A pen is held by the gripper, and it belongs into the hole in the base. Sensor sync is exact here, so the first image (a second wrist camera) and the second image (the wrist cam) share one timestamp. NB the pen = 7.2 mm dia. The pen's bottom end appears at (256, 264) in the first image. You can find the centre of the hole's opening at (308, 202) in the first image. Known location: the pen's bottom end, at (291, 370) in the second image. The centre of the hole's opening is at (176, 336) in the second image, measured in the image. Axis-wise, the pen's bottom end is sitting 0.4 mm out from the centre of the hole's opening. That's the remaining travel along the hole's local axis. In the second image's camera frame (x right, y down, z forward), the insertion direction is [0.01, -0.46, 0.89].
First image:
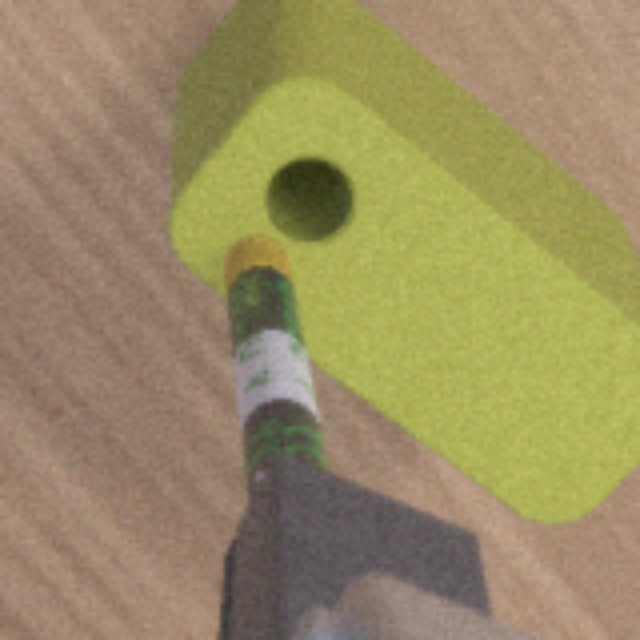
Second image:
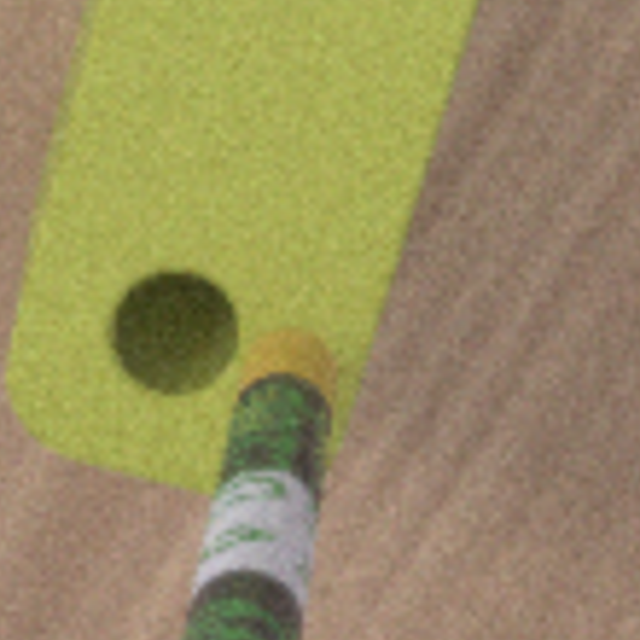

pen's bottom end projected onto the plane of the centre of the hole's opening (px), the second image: (291, 369)
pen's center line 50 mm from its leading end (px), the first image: (280, 432)
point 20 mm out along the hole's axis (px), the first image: (315, 271)
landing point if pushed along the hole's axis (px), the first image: (256, 263)
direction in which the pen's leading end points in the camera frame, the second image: [0.09, -0.45, 0.89]
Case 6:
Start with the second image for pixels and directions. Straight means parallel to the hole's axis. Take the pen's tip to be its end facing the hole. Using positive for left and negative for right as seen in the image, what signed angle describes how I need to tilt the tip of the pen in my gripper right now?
4.5°
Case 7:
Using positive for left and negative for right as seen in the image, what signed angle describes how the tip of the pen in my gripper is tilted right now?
-4.5°
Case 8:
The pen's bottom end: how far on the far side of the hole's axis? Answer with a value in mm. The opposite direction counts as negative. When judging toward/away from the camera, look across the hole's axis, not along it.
2.8
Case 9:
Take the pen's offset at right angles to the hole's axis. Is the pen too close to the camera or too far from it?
Too far
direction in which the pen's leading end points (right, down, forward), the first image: [-0.06, -0.44, 0.90]
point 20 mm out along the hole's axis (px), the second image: (174, 422)
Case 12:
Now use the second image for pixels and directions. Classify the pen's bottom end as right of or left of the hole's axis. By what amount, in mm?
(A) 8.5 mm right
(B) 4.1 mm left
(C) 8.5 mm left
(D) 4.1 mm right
A
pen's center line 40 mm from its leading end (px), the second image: (256, 560)
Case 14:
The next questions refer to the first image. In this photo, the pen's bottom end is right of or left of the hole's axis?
left
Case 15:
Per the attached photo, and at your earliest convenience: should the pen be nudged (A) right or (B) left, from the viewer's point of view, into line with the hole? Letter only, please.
A
